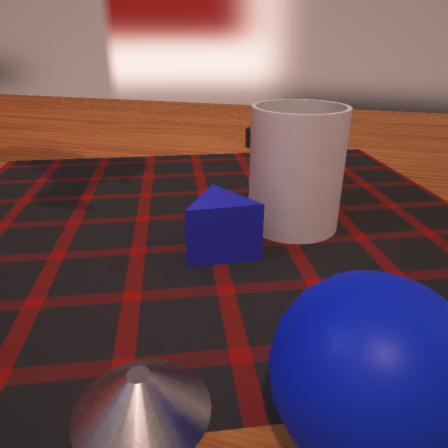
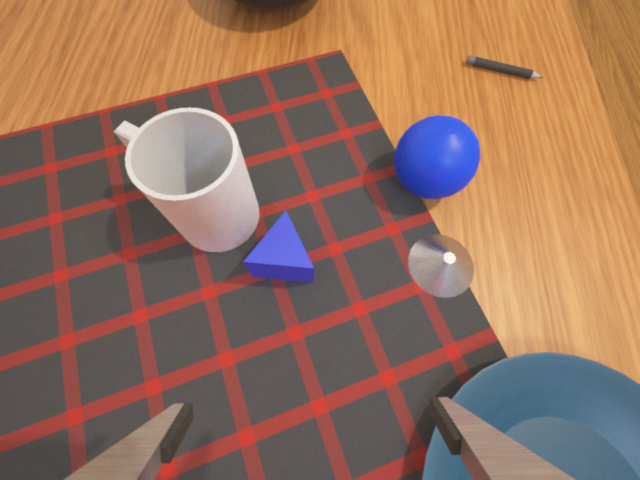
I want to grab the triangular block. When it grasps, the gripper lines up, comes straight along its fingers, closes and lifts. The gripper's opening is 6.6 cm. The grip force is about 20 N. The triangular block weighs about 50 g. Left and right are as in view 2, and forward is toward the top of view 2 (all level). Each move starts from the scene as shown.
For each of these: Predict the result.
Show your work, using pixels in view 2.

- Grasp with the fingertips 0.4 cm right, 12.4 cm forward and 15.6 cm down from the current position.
Open fingertips: (278, 228) and (356, 227)
Their height above the table: 2.9 cm
Way in: a finger hits the triangular block at (274, 232).
Answer: A finger hits the triangular block on the way in.

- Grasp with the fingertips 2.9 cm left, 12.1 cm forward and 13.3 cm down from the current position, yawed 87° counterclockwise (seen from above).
Open fingertips: (272, 258) and (280, 181)
Their height above the table: 5.2 cm
Way in: clear.
Between the pads: nothing. They close 0.8 cm short of it.
Answer: The fingers miss it, and close on air.
